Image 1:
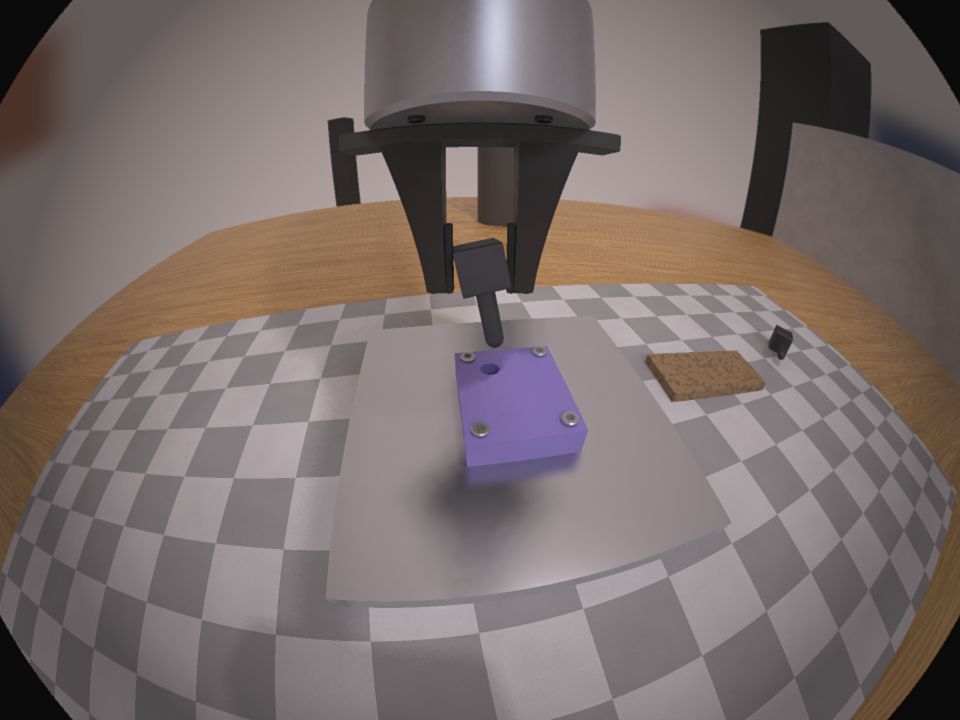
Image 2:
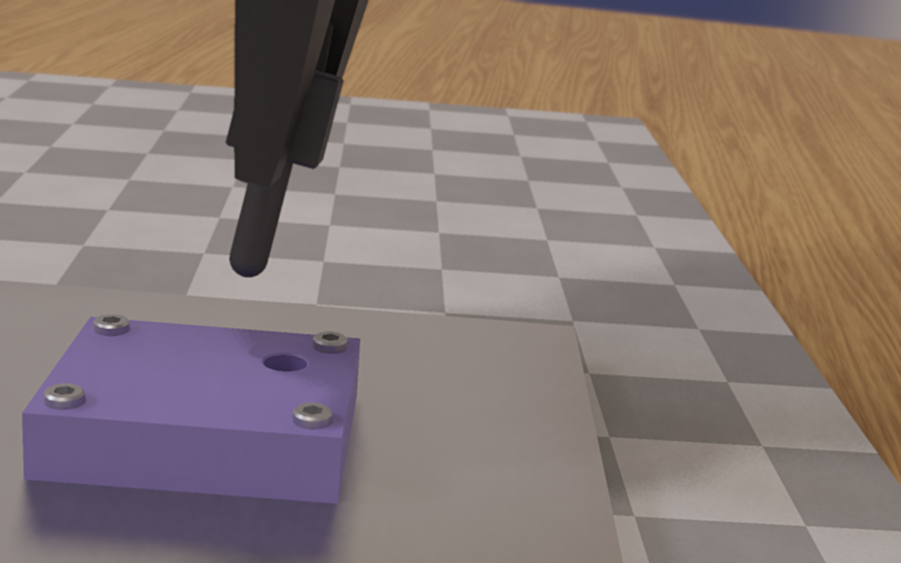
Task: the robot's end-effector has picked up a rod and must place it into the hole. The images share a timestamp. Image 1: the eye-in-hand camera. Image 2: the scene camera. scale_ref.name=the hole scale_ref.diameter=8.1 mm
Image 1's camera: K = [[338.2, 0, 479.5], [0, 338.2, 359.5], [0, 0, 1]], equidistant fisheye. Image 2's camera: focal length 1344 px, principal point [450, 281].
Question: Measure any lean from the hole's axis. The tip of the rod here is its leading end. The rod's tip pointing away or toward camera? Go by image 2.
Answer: toward

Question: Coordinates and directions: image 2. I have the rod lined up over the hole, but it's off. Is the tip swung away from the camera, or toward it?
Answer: Toward the camera.

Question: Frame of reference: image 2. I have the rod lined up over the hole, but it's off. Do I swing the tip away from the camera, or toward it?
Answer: Away from the camera.

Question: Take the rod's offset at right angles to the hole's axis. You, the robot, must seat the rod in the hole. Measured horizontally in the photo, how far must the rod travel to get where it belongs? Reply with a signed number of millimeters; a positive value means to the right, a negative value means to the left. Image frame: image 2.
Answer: +8.1 mm

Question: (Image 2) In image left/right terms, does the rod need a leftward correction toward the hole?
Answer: No

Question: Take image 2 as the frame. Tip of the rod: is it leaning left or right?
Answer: Left.
